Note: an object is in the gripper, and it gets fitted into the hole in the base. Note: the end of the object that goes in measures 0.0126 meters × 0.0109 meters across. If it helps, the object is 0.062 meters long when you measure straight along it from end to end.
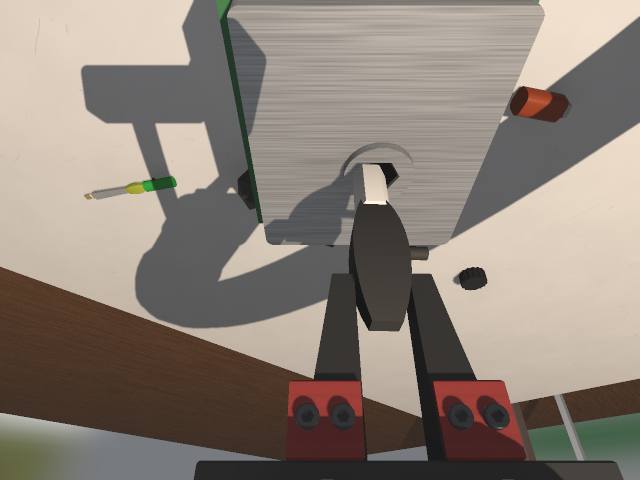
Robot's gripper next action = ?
Turn the object 3 degrees counterclockwise, as seen from its back end. Move the object 4 mm right and 5 mm to the far side. Then push it straight in.
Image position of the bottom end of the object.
(368, 174)
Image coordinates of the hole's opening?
(378, 176)
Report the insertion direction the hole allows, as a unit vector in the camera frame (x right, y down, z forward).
[0.00, -0.78, 0.62]
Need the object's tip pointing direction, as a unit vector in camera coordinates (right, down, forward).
[0.00, -0.78, 0.62]
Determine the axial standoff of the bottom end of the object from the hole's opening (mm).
3 mm
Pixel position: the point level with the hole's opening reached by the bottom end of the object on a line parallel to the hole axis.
(367, 169)
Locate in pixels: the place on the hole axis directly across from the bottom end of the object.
(379, 182)
